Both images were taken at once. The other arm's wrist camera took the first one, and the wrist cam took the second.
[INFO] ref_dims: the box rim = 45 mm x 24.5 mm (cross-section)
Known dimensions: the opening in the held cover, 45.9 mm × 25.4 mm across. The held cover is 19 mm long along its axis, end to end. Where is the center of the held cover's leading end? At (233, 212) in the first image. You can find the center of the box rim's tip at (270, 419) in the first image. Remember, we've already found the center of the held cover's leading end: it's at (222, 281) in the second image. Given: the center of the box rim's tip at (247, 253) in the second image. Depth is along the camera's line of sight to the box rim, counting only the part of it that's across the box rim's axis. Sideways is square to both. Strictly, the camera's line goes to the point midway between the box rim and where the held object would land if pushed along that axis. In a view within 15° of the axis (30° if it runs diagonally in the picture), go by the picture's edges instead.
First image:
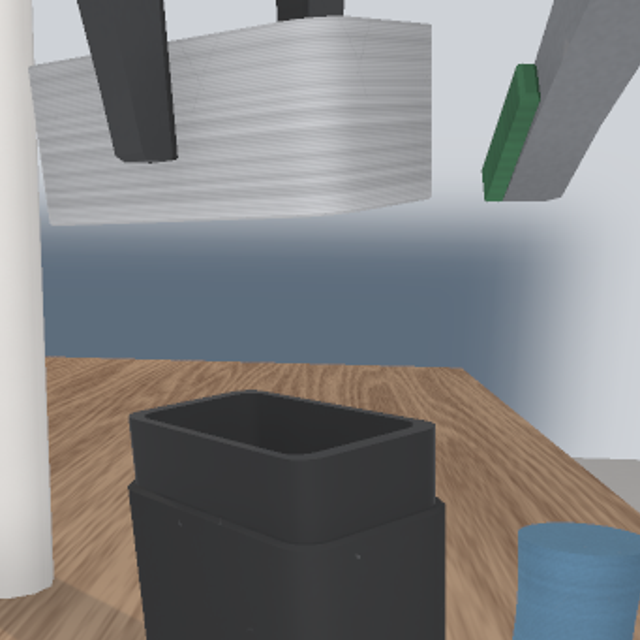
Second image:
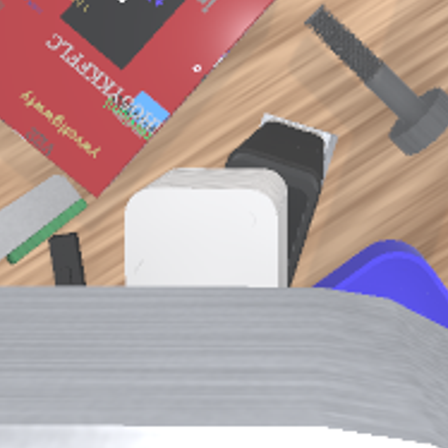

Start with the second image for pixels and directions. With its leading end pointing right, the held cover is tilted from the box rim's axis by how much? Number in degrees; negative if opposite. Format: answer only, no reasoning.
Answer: 1

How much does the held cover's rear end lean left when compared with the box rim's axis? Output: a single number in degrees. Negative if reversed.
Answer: 1

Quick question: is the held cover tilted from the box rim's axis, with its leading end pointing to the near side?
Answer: Yes

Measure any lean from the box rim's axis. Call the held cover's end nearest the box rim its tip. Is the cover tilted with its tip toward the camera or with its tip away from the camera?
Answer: It's tilted 2° with its tip toward the camera.

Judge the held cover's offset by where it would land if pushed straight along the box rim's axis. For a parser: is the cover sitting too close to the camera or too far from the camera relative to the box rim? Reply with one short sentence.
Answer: It is too close to the camera.

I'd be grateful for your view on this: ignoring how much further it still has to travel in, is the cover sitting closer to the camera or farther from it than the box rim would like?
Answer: closer

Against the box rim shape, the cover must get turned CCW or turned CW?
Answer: CW

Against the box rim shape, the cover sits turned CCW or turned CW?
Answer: CCW
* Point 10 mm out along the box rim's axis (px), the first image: (265, 348)
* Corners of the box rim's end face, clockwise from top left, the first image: (119, 415), (248, 388), (447, 424), (301, 463)
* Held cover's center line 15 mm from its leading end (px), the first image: (224, 86)
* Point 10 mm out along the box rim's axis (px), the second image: (242, 265)
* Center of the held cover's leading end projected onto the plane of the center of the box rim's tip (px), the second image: (241, 242)
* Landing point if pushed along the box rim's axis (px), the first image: (248, 420)

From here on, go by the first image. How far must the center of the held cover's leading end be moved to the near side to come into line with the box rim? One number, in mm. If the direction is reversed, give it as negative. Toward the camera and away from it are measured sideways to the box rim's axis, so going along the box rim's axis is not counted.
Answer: 0
